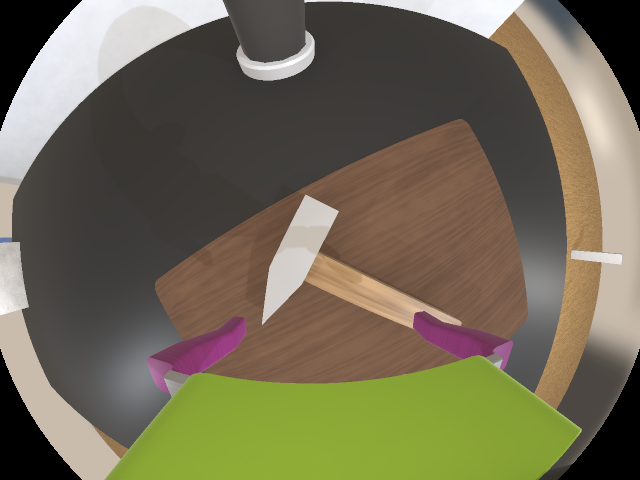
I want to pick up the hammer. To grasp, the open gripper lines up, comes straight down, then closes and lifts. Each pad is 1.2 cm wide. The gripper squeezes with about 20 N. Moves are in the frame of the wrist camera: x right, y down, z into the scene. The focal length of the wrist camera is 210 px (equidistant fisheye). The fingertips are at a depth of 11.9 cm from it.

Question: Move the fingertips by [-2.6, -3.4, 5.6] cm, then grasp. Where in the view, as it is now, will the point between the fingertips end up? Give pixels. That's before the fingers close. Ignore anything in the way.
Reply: [298, 263]

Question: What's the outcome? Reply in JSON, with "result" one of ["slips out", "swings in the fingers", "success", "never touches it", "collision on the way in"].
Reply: {"result": "success"}

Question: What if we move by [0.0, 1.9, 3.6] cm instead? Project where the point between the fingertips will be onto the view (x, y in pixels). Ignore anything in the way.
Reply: [329, 331]

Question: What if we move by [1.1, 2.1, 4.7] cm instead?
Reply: [342, 328]
